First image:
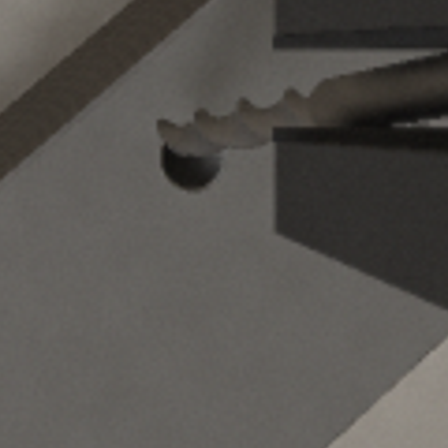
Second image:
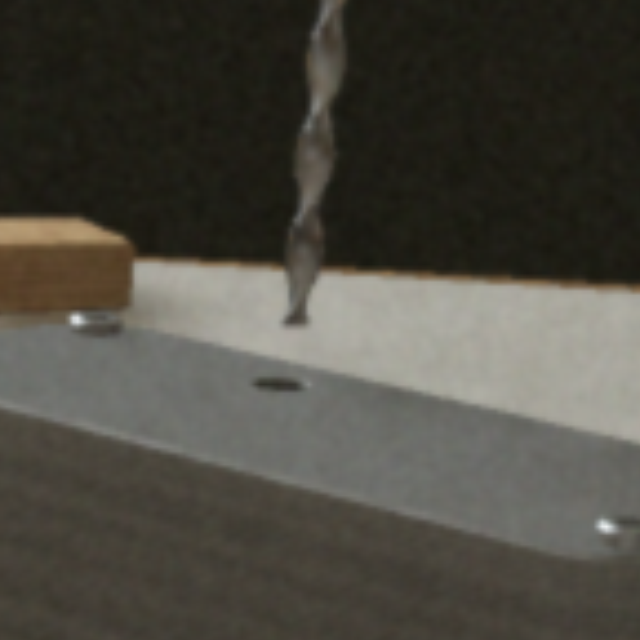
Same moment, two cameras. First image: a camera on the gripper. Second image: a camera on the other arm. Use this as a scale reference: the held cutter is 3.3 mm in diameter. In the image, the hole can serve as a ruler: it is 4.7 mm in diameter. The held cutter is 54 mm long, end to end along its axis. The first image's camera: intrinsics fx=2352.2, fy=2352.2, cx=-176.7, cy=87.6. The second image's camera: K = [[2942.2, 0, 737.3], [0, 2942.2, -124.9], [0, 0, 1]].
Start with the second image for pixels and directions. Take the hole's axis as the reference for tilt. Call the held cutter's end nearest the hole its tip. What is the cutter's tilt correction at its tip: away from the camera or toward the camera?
The tip needs 3° away from the camera.
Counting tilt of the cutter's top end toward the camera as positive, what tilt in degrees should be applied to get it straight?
3°
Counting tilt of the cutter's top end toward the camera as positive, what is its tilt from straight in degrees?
-3°
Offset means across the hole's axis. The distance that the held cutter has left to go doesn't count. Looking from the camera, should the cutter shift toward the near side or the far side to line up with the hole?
Near side
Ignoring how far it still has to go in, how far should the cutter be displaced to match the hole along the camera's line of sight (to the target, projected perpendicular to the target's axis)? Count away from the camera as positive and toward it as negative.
-3.4 mm
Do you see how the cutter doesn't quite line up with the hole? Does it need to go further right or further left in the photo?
It needs to go further left.
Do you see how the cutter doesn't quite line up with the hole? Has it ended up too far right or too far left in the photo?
It's ended up too far right.
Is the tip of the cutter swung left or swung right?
It's swung left.
